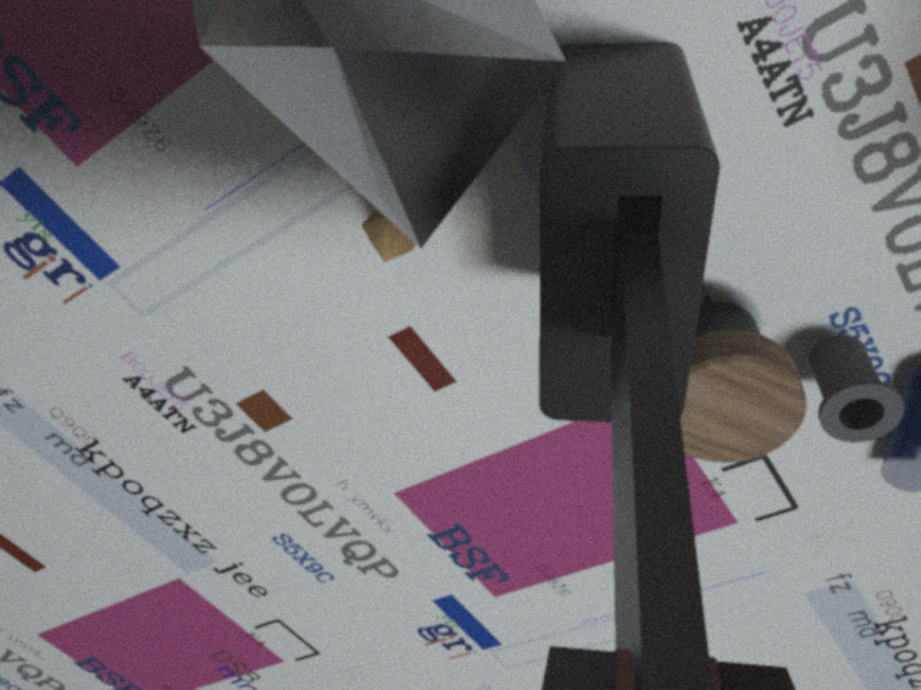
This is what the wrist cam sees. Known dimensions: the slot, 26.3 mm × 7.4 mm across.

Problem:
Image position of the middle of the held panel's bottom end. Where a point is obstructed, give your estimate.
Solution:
(632, 294)

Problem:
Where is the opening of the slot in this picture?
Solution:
(635, 261)

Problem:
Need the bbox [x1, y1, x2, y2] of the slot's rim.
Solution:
[610, 195, 663, 321]

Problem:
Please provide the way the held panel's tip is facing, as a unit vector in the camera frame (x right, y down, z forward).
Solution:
[0.14, -0.58, 0.80]

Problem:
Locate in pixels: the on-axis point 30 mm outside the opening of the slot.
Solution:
(645, 364)

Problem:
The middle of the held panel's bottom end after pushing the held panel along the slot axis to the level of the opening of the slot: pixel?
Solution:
(632, 284)

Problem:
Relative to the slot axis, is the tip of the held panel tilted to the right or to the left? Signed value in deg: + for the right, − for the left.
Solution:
1

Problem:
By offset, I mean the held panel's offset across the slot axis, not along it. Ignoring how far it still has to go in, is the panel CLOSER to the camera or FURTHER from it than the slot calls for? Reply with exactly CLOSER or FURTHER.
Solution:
FURTHER

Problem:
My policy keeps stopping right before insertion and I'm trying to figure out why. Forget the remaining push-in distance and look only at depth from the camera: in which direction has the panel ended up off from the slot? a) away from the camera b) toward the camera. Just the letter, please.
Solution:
a

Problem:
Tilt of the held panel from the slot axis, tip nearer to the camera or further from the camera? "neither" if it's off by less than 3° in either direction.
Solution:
neither

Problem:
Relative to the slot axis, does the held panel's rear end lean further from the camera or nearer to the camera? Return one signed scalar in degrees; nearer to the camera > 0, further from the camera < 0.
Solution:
2

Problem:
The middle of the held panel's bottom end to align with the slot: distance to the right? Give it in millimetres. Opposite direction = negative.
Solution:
0.9

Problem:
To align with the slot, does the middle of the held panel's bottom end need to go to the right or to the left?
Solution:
right

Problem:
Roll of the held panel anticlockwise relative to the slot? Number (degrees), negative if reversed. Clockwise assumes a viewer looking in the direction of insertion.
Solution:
-1

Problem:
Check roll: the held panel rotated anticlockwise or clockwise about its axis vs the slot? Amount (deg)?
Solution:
1° clockwise

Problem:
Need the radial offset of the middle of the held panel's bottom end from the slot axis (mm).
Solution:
4.9
